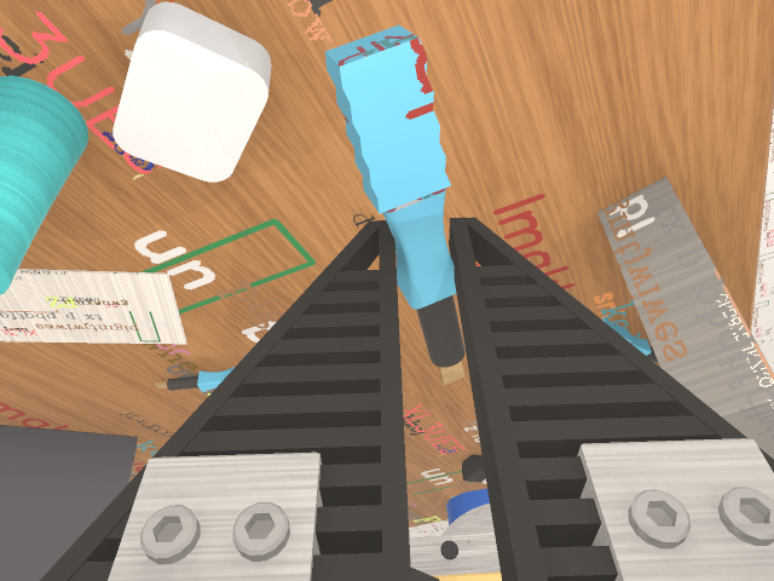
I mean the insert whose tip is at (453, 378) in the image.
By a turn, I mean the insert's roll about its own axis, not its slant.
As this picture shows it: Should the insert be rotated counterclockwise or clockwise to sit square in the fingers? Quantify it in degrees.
17.9° clockwise
